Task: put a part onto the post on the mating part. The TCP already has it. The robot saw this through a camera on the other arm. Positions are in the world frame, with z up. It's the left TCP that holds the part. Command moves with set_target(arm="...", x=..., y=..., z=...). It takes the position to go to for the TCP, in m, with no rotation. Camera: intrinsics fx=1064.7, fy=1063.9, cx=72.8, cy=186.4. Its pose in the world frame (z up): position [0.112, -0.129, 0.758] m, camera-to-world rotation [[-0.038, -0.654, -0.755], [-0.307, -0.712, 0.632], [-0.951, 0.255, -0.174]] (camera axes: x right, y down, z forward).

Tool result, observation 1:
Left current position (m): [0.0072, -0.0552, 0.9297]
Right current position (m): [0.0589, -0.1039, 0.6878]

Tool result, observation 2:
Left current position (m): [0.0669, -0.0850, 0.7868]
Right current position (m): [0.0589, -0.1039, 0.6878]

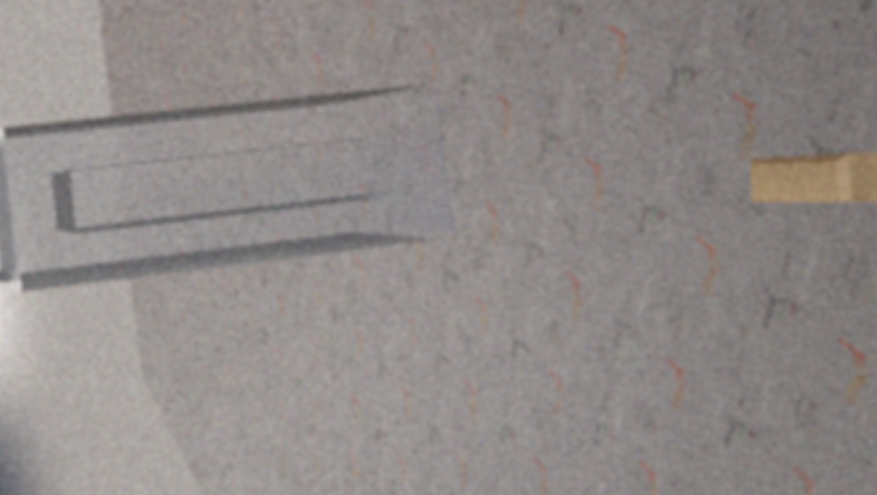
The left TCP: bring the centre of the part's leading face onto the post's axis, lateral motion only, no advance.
set_target(arm="left", x=0.0660, y=-0.0861, z=0.7871)
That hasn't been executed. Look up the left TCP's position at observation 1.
[0.0072, -0.0552, 0.9297]
